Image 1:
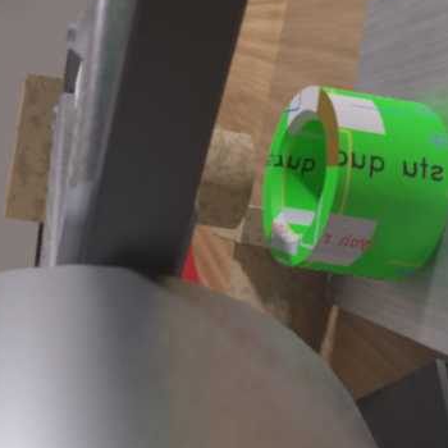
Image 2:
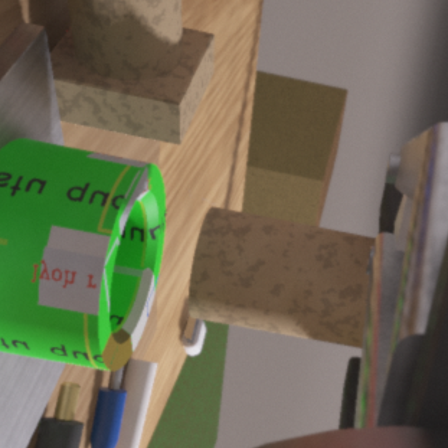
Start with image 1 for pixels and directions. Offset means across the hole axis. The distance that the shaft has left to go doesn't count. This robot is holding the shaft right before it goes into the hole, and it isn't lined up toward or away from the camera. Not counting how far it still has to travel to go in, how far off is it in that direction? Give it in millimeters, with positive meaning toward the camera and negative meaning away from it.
-1.7 mm

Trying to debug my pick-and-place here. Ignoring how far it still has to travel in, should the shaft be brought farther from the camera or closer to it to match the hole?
Closer

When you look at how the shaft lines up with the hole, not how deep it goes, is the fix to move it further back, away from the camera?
No

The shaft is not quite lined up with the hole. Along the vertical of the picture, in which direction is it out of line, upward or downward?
Downward
